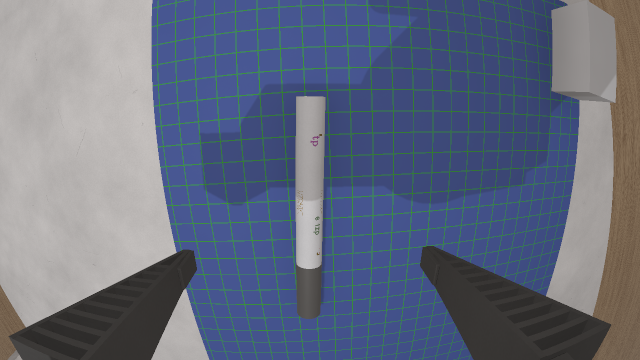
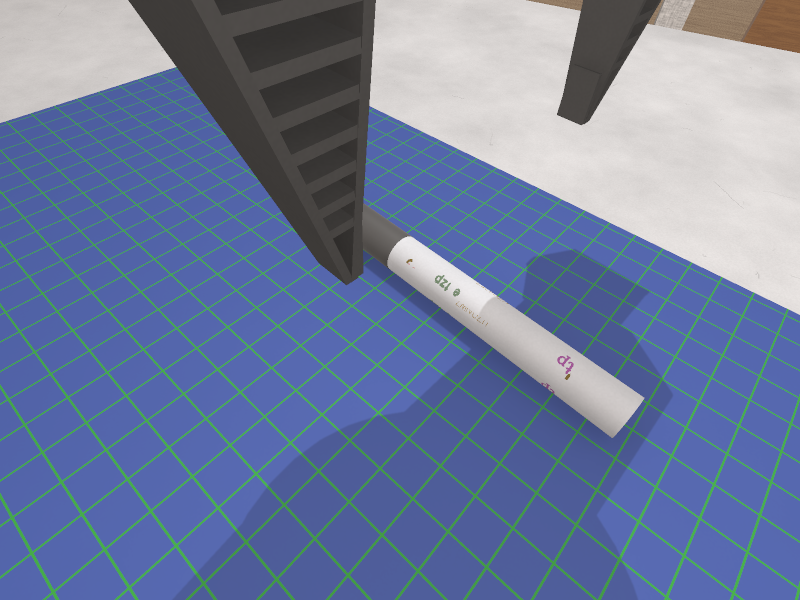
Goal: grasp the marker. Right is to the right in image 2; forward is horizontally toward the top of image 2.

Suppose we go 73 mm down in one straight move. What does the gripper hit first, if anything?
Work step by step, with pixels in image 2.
Path of the gripper's tip: (479, 178) to (449, 327)
Height above the table: 58 mm to -14 mm
After 60 mm, a finger hits the table at (537, 249).
Answer: The table
